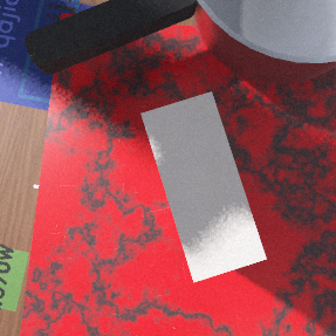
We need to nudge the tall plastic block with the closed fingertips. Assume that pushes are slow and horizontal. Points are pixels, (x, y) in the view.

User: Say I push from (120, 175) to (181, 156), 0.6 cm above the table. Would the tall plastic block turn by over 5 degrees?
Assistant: Yes.

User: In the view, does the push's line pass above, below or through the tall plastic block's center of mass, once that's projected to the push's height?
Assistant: Above it

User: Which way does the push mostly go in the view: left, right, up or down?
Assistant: right
